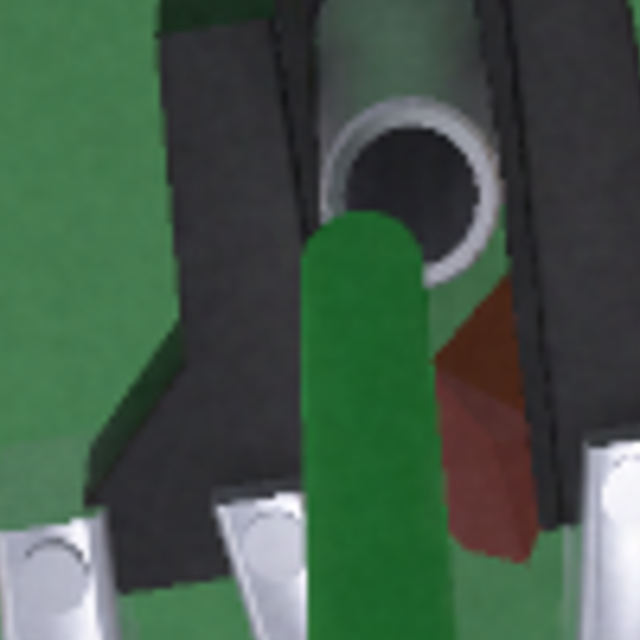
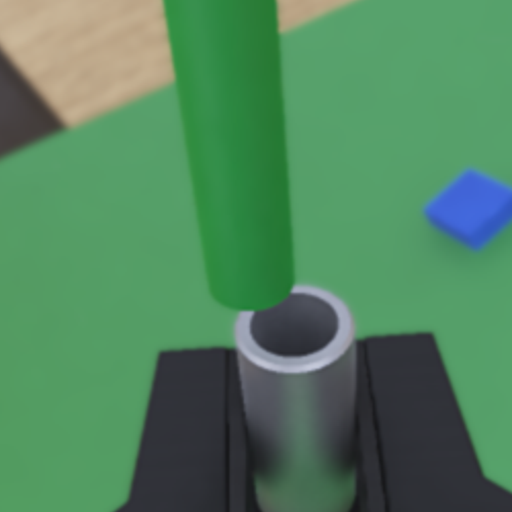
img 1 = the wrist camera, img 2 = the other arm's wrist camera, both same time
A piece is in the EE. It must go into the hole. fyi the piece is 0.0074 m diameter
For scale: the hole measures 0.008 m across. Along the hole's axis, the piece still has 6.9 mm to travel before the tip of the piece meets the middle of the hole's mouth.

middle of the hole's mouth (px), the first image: (411,198)
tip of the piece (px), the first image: (362,277)
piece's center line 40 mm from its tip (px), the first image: (380,602)
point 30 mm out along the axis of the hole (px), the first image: (430,418)
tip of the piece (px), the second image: (251,279)
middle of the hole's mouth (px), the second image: (294,324)
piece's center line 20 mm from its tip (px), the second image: (226,60)
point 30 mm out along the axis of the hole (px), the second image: (272,2)
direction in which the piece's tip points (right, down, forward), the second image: [0.05, 0.62, 0.78]
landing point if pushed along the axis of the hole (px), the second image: (257,337)
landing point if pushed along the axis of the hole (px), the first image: (359,230)

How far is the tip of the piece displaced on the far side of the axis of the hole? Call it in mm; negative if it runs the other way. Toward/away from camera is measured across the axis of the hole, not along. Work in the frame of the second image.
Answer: -1.2

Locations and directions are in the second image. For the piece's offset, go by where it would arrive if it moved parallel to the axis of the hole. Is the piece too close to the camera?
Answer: Yes.

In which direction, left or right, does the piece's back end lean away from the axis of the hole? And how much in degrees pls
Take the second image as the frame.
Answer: 0°

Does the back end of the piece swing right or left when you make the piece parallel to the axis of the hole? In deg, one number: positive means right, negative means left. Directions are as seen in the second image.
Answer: 0
